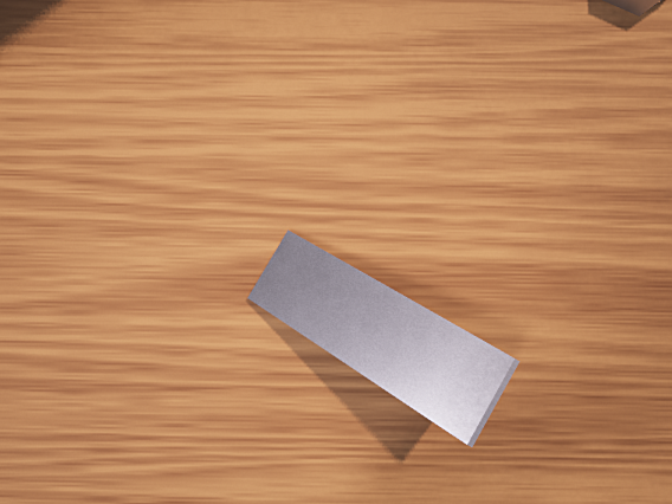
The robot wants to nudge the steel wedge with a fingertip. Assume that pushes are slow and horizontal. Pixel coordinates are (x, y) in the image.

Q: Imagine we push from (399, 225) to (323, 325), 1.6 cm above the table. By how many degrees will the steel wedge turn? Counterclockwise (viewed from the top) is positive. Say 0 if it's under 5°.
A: 40
